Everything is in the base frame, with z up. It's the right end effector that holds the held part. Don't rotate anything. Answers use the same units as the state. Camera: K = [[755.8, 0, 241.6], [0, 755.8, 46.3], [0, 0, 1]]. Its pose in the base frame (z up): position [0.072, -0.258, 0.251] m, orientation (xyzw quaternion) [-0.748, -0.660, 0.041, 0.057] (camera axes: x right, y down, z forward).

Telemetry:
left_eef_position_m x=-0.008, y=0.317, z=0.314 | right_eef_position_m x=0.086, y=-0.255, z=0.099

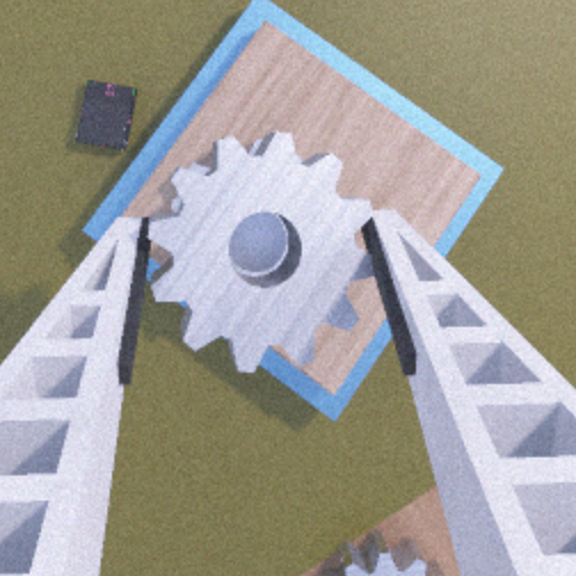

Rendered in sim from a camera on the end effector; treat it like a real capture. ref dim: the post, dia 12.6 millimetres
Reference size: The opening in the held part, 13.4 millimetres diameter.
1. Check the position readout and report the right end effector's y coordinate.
-0.255

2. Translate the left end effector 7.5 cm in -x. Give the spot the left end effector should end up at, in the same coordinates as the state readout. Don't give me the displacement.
x=-0.083, y=0.317, z=0.314

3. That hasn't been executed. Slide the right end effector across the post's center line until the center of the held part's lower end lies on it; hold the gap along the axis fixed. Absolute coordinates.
x=0.086, y=-0.255, z=0.099
